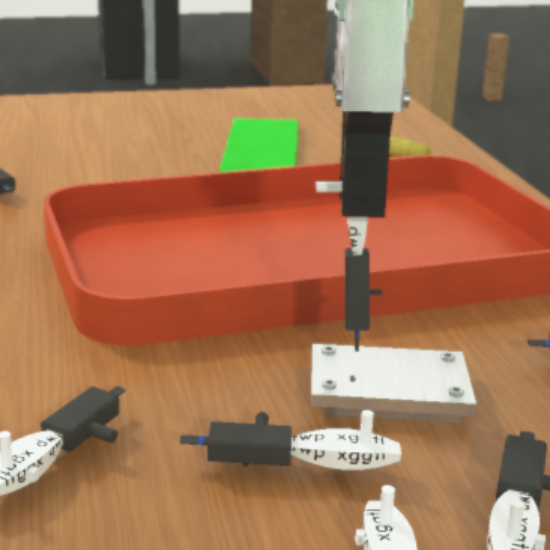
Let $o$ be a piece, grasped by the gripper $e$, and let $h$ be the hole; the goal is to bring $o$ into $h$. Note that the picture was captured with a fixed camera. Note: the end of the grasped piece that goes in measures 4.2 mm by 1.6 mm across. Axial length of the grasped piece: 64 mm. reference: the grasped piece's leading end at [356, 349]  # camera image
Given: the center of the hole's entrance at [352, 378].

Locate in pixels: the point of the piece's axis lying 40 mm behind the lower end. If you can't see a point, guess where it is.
[357, 228]
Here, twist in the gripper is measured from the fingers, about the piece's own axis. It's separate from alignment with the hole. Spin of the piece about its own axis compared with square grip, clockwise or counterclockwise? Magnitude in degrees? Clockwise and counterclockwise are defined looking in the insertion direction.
Hard to tell from this view: somewhere between 35 deg clockwise and 19 deg counterclockwise. I'd look again from closer, or from another side.
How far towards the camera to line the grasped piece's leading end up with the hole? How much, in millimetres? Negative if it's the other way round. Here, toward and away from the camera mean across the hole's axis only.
+2.0
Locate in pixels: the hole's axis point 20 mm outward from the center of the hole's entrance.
[356, 323]
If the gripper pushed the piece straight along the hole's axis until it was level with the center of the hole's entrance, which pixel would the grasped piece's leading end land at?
[355, 375]
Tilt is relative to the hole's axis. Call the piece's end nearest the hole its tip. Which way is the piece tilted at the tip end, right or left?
Right
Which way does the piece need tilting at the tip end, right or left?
Left
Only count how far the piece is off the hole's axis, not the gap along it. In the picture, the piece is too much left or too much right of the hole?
Too much right
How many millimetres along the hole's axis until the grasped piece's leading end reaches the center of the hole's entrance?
9.5 mm
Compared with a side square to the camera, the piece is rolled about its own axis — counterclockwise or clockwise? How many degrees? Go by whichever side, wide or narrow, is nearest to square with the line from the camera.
Unclear from this view: somewhere between 25 deg clockwise and 28 deg counterclockwise. I'd look again from closer, or from another side.
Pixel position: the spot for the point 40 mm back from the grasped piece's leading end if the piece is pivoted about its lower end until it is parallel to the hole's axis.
[365, 234]
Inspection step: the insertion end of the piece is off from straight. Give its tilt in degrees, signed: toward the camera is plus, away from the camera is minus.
8°
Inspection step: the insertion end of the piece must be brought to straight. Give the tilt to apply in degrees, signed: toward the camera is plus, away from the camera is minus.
-8°
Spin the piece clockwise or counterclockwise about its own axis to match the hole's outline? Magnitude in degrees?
Hard to tell from this view: somewhere between 22 deg clockwise and 32 deg counterclockwise. A closer look or another angle would help.
